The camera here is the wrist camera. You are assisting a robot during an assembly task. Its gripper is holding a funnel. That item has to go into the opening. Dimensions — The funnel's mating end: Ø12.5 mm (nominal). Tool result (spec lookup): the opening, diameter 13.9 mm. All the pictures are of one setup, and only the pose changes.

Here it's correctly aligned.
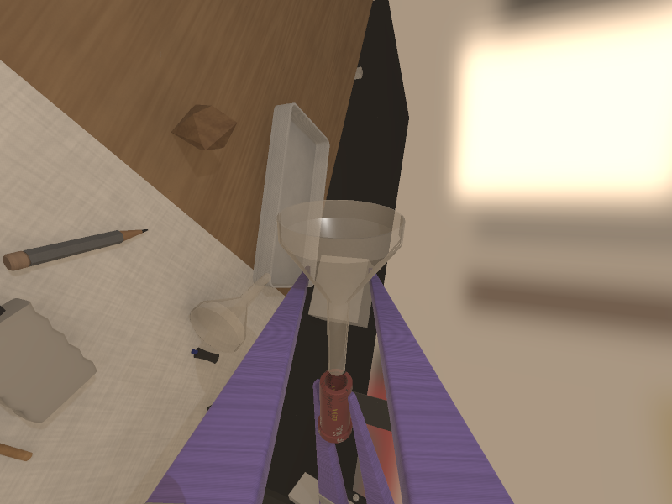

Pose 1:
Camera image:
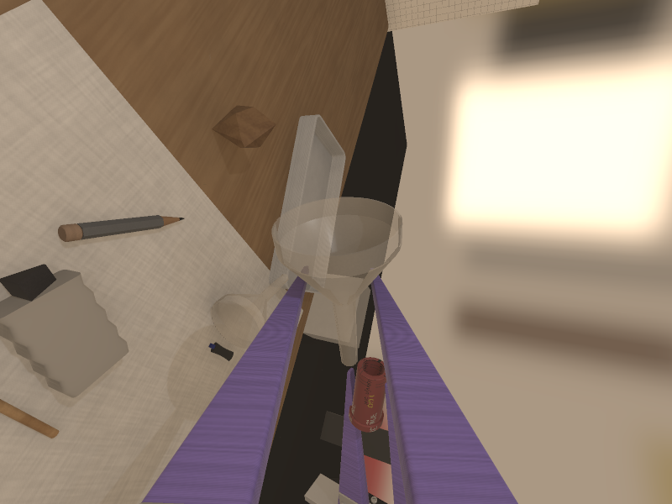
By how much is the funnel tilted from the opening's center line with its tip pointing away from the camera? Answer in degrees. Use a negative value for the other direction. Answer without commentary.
13

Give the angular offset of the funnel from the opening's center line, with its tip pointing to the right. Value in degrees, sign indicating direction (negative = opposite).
7
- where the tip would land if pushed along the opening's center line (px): (348, 364)

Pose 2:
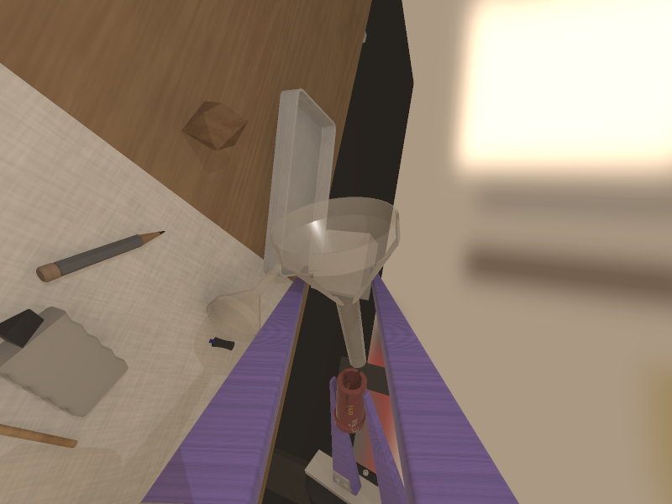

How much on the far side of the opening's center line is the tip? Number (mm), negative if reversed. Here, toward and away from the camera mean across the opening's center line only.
-3

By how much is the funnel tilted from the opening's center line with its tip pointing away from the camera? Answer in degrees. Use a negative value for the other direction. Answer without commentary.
1

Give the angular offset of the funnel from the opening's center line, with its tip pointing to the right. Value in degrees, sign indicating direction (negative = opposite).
10
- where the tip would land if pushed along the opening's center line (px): (356, 384)

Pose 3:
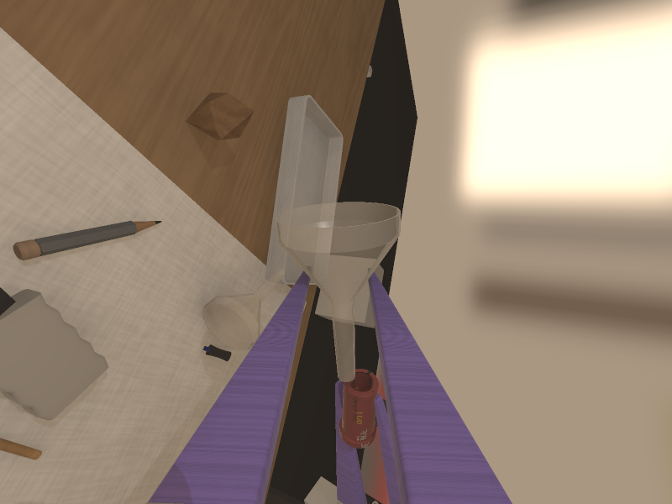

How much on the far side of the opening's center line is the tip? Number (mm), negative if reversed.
2

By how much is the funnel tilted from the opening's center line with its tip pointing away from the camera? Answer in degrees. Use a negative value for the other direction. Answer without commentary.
-5

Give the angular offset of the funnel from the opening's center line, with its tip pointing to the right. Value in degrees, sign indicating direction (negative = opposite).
5
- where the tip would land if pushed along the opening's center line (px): (346, 377)

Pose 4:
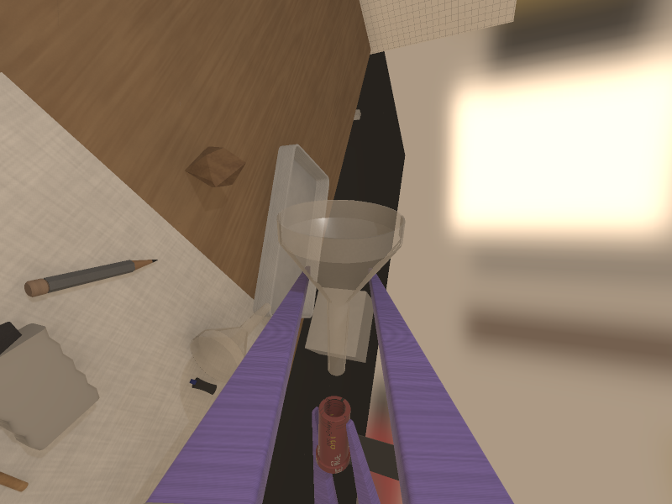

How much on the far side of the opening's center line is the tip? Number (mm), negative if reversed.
0

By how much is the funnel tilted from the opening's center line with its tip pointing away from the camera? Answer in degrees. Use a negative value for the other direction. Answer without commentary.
6

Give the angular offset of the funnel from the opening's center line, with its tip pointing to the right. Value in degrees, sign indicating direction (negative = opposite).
0
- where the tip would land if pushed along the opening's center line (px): (335, 408)

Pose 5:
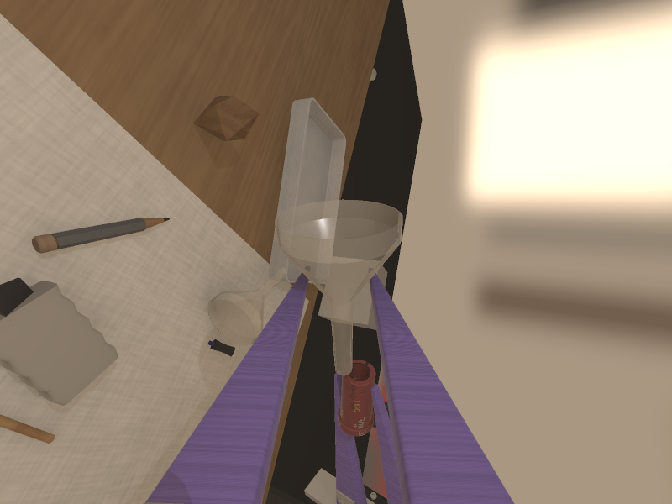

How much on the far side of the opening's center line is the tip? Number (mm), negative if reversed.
1

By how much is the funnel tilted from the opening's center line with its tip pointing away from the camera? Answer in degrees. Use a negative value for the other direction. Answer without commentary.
1

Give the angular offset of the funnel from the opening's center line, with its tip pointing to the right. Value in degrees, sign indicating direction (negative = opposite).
3
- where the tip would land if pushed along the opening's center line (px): (343, 369)

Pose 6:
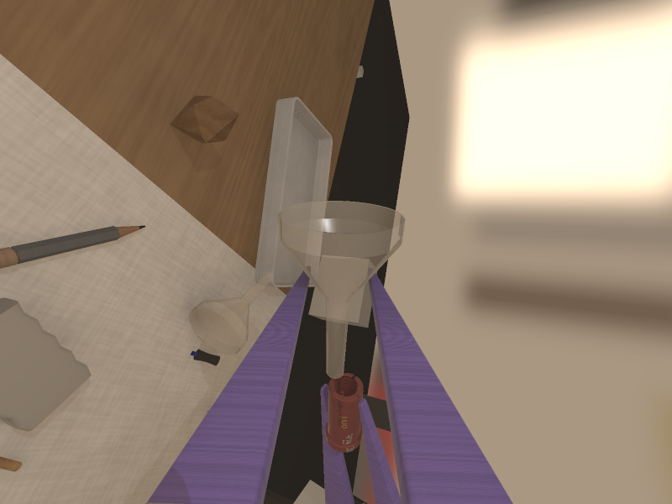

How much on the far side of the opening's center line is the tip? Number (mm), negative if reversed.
7

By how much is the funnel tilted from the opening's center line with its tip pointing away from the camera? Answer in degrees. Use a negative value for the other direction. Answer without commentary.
-3

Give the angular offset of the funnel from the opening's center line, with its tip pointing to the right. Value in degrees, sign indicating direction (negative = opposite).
-1
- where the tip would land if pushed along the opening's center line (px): (334, 375)

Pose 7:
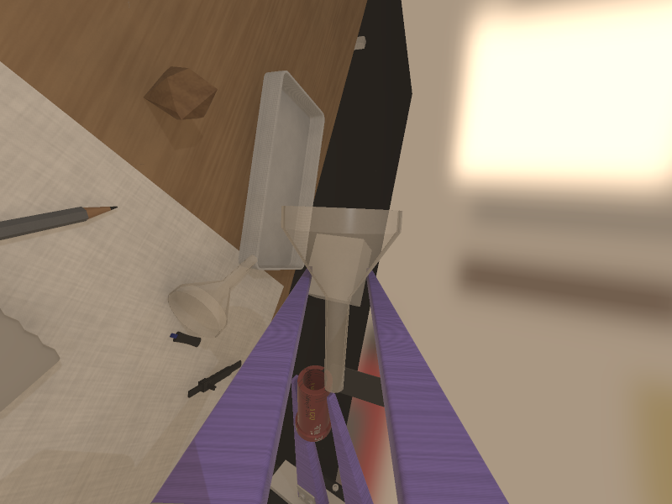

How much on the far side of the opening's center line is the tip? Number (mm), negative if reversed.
-8

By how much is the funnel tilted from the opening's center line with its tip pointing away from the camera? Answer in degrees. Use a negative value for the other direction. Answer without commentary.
-20
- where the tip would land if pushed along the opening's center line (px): (333, 392)
